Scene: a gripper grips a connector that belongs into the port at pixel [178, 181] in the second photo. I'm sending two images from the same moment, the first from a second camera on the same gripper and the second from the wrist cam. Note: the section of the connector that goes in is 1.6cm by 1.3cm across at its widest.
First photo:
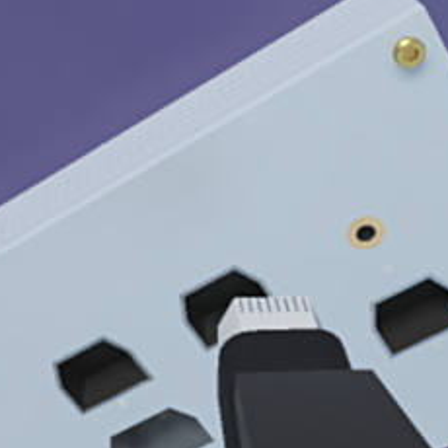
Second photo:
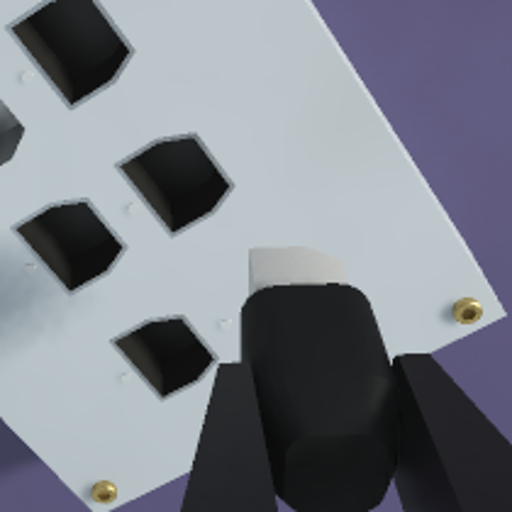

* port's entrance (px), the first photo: [226, 306]
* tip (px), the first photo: [268, 329]
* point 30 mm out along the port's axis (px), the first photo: [247, 416]
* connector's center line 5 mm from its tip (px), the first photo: [273, 350]
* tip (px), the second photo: [293, 292]
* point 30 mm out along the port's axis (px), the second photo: [189, 289]
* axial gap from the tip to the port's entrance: 27.3 mm
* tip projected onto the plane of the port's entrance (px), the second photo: [268, 193]
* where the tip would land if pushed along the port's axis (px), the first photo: [245, 239]
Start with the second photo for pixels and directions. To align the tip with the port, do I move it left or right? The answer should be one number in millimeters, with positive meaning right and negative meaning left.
-14.5
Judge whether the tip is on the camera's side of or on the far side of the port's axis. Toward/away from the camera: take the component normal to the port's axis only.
far side
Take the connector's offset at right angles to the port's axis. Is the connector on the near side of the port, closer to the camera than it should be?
No
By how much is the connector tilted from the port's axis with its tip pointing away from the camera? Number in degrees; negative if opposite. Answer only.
0
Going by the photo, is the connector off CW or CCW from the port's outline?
It's off 31° CW.
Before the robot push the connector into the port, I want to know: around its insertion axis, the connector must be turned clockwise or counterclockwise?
Counterclockwise
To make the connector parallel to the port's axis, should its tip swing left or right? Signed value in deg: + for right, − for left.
-1
